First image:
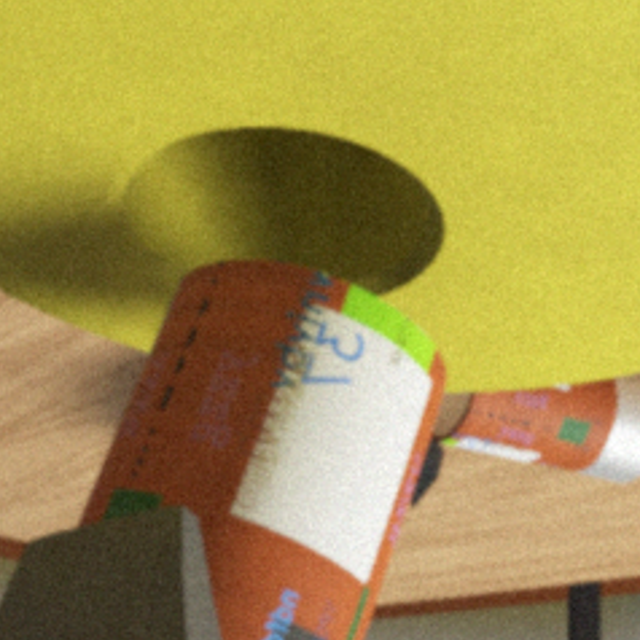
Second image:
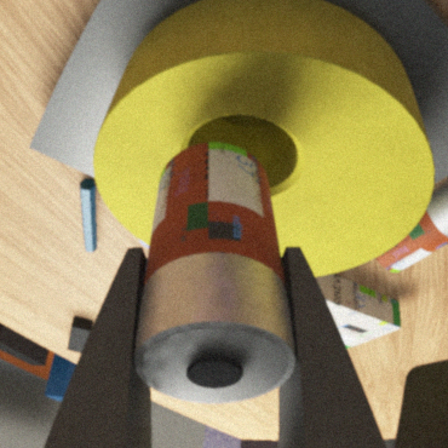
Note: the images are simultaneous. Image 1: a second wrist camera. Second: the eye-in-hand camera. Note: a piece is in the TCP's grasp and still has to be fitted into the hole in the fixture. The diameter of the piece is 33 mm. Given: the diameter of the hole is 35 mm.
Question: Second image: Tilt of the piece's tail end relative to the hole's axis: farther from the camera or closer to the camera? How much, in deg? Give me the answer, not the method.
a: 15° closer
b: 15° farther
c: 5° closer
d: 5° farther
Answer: a

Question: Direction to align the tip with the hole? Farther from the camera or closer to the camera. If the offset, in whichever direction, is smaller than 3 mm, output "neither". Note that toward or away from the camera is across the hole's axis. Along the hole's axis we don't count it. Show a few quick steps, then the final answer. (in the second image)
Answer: The second image: tip at [213, 189], hole at [242, 161]
The first image: tip at [310, 339], hole at [274, 231]
Let g be the gap along the axis, d the offset away from the second image's camera, and s the offset to the right in the second image
s ≈ -7.6 mm
In the second image it looks 9.1 mm out along the axis: 0.73 g + 0.69 d + 0.03 s = 9.1
In the first image it looks 12.4 mm out along the axis: 0.84 g - 0.2 d - 0.5 s = 12.4
Solving: g = 10.7 mm, d = 2.1 mm
So: neither

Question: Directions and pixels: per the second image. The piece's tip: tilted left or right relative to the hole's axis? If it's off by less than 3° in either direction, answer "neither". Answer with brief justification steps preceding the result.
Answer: Tip at [213, 189]
50 mm back along its center line: [214, 326]
If it were straight, that would be at [191, 349]
The difference has a component of 20.9 px right
At about 4.34 px/mm, that's 20.9 / 4.34 = 4.8 mm
Its tail end leans asin(4.8 / 50) = 6° that way, so its tip points left
So: left

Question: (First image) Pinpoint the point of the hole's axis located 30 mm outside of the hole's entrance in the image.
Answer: [258, 477]

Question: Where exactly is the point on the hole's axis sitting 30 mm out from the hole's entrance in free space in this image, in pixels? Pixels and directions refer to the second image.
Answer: [234, 242]

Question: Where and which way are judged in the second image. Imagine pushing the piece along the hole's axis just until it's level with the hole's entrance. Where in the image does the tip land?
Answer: [217, 163]

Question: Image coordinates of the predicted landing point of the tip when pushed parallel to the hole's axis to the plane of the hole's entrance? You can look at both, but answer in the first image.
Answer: [313, 261]

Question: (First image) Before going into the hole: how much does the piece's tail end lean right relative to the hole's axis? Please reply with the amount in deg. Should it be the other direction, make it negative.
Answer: -16

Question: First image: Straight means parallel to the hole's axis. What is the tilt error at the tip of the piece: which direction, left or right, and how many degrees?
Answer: Right, 16°
